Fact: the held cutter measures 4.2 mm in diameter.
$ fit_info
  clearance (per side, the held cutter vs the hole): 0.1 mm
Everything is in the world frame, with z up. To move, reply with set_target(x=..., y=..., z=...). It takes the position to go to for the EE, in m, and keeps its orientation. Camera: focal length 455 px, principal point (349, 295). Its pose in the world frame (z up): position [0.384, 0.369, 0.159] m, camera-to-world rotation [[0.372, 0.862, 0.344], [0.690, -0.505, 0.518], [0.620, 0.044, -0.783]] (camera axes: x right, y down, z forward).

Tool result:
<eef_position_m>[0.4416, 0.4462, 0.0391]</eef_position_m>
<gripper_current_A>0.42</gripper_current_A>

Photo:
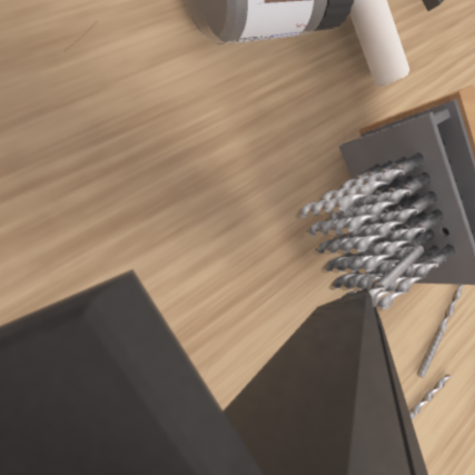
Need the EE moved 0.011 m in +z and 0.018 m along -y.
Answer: set_target(x=0.4416, y=0.4282, z=0.0501)

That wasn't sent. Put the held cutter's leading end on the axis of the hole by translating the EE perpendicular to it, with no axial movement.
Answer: set_target(x=0.4416, y=0.4462, z=0.0411)
